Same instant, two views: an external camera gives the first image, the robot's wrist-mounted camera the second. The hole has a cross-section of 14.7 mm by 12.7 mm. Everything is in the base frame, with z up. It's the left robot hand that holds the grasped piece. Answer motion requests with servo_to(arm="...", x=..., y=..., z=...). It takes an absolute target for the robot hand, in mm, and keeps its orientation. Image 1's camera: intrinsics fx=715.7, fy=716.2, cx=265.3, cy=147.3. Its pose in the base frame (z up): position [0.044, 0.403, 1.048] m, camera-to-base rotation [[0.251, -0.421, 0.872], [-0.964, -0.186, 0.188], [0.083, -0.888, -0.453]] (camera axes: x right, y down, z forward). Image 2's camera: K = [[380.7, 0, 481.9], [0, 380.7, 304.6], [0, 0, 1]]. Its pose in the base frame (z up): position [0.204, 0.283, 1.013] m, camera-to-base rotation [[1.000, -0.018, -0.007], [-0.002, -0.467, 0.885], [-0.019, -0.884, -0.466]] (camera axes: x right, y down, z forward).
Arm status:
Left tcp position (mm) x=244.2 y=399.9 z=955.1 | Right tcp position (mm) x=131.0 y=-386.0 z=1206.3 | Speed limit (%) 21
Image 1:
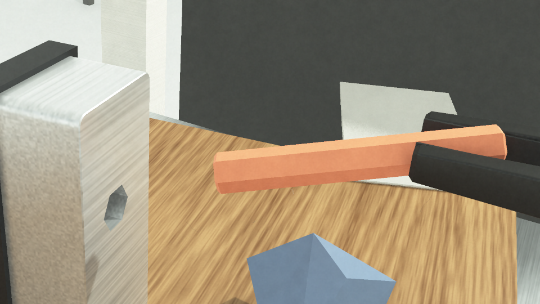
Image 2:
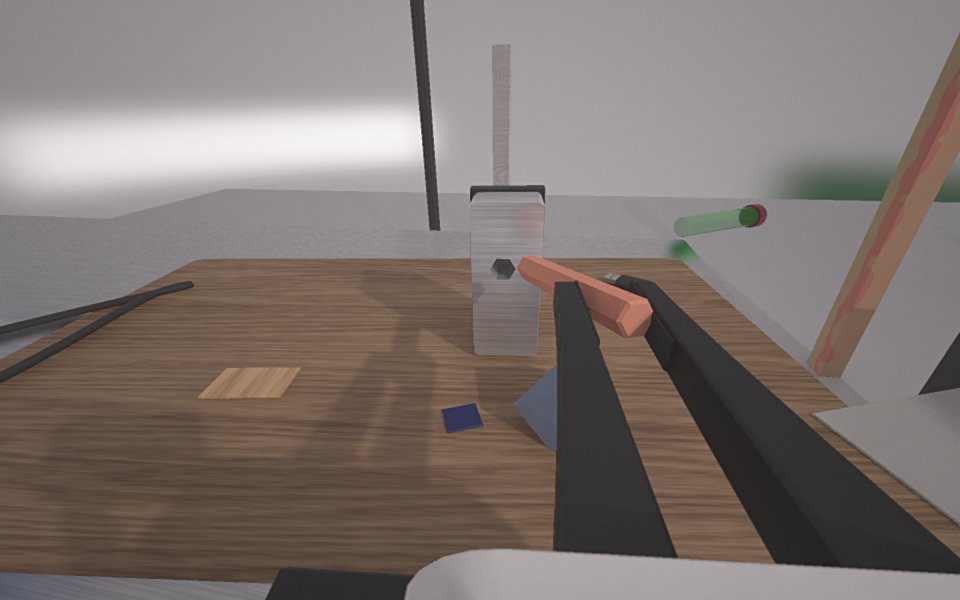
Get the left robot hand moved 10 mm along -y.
servo_to(arm="left", x=244.2, y=389.9, z=955.1)
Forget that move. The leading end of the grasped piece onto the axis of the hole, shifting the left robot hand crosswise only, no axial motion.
servo_to(arm="left", x=231.3, y=400.8, z=942.6)
